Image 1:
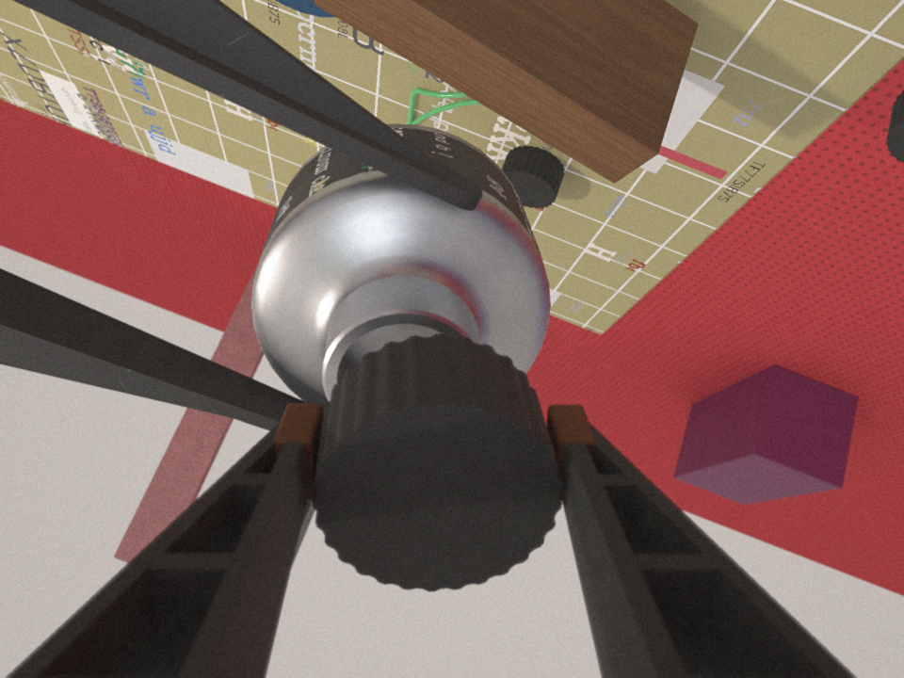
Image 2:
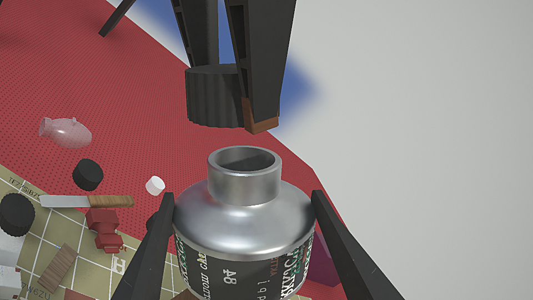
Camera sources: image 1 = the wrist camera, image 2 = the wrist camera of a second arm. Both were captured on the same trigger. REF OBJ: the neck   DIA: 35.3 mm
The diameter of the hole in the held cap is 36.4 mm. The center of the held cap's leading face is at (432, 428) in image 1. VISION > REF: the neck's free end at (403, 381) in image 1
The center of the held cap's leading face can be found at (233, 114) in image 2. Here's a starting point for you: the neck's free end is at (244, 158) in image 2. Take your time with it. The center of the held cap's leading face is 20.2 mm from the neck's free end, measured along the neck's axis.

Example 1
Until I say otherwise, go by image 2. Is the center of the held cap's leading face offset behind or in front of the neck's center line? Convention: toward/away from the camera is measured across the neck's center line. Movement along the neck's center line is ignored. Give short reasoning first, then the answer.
Image 2: leading end at (233, 114), neck at (244, 158)
Image 1: leading end at (432, 428), neck at (403, 381)
Let g be the gap along the axis, d the offset away from image 2's camera, and s the offset to the right in image 2
s ≈ -5.3 mm
In image 2 it looks 19.9 mm out along the axis: 0.92 g + 0.39 d + 0.01 s = 19.9
In image 1 it looks 5.4 mm across the axis (right is positive): 0.88 d - 0.48 s = 5.4
Solving: g = 20.3 mm, d = 3.2 mm
=> Behind

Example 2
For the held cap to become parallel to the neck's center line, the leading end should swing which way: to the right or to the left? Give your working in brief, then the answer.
Leading end at (233, 114)
20 mm back along its center line: (232, 70)
If it were straight, that would be at (234, 70)
The difference has a component of 1.6 px to the left
At about 2.28 px/mm, that's 1.6 / 2.28 = 0.7 mm
Its tail end leans asin(0.7 / 20) = 2° that way, so its leading end points to the right
=> Left
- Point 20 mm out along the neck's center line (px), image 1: (404, 441)
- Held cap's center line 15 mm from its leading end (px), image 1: (436, 480)
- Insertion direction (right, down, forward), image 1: [-0.05, -0.54, 0.84]
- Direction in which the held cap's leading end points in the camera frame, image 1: [-0.06, -0.51, 0.86]
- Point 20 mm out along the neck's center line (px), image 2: (245, 116)
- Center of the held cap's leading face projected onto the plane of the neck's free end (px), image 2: (233, 155)
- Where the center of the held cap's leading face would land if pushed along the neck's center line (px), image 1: (429, 368)
